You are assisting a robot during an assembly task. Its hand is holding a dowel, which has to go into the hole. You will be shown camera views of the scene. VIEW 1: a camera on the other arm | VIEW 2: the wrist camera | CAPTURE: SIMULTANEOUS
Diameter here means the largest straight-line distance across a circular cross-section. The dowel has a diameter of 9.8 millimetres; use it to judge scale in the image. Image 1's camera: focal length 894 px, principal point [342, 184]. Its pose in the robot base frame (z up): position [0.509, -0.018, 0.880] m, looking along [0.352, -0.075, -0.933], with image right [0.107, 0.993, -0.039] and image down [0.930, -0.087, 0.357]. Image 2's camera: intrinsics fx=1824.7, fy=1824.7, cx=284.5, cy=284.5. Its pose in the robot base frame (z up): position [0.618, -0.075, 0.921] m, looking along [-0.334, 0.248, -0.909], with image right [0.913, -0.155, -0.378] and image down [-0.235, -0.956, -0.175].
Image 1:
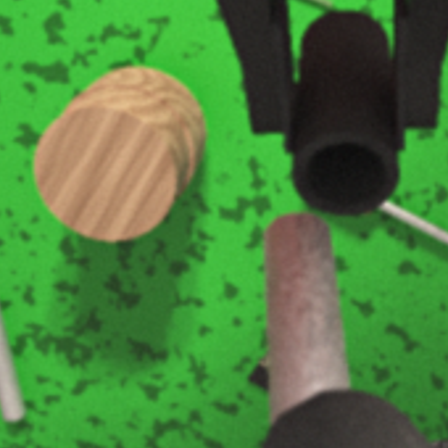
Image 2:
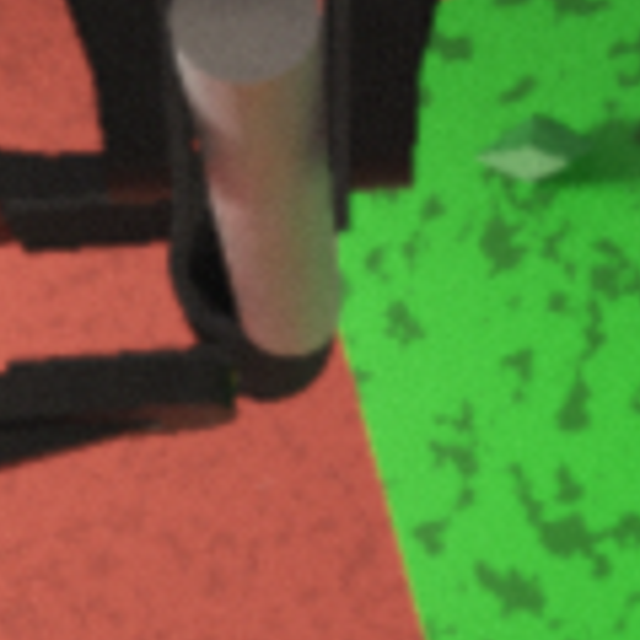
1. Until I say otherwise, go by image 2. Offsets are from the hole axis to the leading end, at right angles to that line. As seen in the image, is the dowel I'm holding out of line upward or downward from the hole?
downward
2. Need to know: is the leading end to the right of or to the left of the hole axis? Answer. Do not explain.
Right
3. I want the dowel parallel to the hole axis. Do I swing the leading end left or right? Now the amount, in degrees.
0°
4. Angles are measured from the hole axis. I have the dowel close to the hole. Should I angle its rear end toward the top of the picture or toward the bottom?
Bottom
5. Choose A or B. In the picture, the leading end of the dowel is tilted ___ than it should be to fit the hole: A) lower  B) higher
A
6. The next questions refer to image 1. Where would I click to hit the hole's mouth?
[345, 177]
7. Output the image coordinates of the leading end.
[297, 237]
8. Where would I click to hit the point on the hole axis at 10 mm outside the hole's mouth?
[345, 224]
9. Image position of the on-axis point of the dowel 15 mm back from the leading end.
[303, 316]
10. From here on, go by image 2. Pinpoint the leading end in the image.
[291, 306]
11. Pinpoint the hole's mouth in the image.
[246, 259]
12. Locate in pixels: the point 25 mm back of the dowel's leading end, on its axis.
[275, 207]
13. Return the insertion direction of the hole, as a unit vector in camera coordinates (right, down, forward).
[0.05, 0.24, 0.97]
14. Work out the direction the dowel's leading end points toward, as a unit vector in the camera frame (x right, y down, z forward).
[0.05, 0.33, 0.94]
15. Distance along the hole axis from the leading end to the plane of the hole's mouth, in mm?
7.9 mm
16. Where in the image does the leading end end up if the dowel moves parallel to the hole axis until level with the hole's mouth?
[294, 325]
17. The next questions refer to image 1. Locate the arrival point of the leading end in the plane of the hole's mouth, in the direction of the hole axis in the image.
[299, 200]
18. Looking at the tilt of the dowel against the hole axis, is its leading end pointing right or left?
Left
